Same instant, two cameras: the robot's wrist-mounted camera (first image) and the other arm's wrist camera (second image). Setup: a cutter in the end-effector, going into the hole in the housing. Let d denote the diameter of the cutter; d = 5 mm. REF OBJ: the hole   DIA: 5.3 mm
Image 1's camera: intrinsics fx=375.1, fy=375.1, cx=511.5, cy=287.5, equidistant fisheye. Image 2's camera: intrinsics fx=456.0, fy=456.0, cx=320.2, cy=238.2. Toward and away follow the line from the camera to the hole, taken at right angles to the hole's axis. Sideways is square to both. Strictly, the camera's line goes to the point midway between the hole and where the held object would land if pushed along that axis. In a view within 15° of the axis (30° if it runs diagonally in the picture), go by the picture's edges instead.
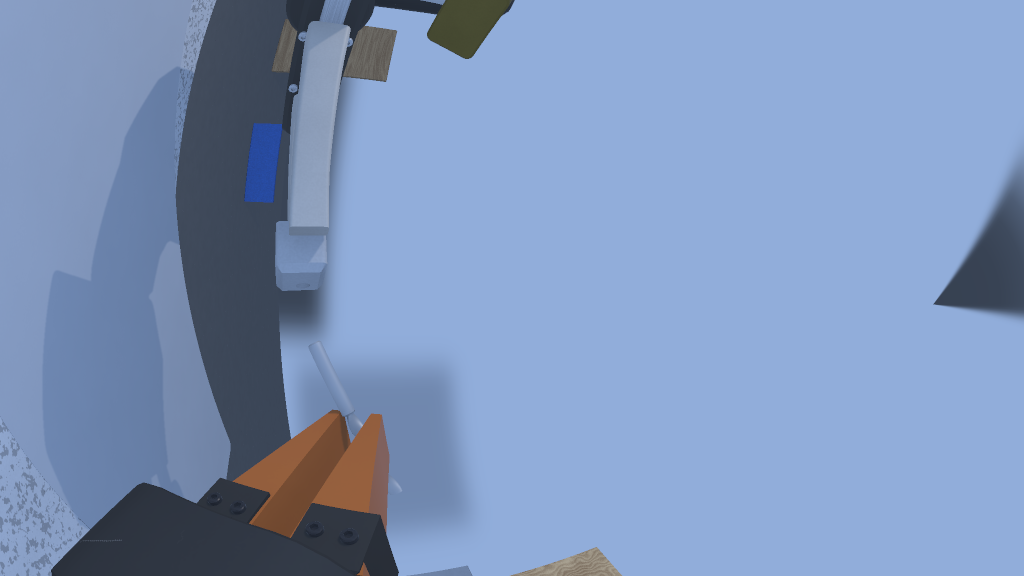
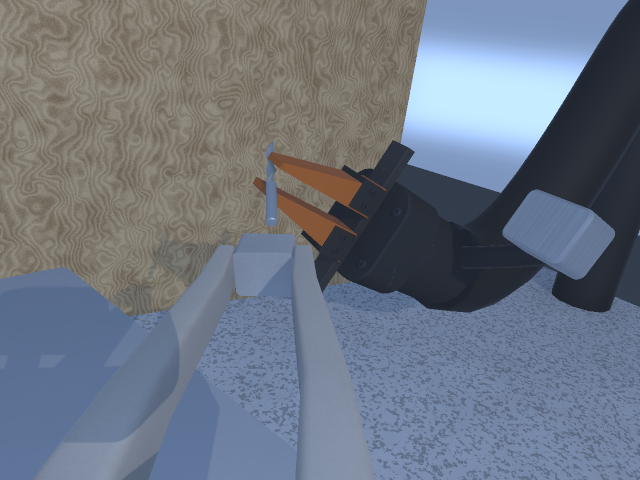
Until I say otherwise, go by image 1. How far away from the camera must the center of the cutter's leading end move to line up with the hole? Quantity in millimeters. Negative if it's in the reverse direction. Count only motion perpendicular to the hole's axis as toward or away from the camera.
+1.6
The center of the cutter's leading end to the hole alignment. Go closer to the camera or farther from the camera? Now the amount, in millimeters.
Farther, 1.6 mm
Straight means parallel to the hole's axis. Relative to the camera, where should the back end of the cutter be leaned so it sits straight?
Toward the camera
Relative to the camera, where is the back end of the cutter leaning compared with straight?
Away from the camera
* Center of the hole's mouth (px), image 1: (302, 285)
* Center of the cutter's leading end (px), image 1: (314, 343)
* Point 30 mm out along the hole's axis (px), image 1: (310, 370)
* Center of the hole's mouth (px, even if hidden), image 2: (260, 249)
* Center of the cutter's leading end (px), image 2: (271, 222)
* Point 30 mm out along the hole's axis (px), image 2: (270, 219)
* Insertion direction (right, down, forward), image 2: [-0.03, 0.43, -0.90]
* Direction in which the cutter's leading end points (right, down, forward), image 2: [0.08, 0.71, -0.70]
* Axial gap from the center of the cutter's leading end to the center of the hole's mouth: 21.1 mm
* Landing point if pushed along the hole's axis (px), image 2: (264, 244)
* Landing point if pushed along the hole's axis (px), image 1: (309, 283)
